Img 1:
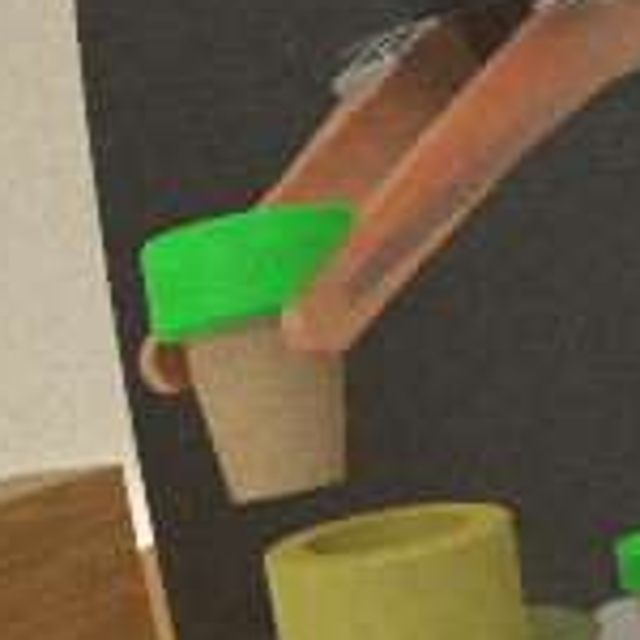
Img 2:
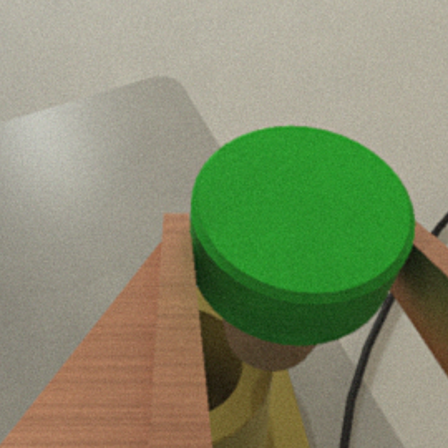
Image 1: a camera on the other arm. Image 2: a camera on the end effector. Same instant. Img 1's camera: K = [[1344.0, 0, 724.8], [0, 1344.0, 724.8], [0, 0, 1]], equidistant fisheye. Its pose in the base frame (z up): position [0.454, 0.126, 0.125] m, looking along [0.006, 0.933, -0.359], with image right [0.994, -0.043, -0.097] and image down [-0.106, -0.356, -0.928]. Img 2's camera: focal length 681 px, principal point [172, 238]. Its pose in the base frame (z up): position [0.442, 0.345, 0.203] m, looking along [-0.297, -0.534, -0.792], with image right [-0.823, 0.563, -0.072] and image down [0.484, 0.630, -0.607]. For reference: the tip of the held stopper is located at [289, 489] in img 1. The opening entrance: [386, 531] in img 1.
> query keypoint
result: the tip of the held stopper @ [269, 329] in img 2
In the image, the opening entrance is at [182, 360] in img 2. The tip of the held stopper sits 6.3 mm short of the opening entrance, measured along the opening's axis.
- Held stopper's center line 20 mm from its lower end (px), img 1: [264, 344]
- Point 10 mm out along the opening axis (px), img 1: [374, 456]
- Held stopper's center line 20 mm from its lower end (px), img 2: [285, 268]
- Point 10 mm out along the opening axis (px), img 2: [178, 333]
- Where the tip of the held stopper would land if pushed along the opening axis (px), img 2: [268, 346]
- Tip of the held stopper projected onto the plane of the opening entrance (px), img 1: [297, 534]
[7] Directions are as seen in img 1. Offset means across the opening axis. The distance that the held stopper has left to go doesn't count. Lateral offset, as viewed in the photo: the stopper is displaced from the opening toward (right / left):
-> Left
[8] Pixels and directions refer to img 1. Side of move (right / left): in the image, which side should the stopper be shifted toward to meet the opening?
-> Right
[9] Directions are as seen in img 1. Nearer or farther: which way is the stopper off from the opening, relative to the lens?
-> Farther
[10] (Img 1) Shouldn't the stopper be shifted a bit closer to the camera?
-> Yes
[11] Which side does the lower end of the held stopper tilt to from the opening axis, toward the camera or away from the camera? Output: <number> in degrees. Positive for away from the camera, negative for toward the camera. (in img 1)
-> -5
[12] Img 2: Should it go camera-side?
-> Yes.
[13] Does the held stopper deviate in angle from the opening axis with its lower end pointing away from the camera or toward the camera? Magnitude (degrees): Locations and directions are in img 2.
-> 3° away
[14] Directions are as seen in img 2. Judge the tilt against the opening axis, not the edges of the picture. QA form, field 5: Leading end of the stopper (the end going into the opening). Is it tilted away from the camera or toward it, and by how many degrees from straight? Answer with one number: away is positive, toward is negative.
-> 3°
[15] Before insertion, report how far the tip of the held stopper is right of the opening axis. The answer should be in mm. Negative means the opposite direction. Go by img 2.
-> +15.6
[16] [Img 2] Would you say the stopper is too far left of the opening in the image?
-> No
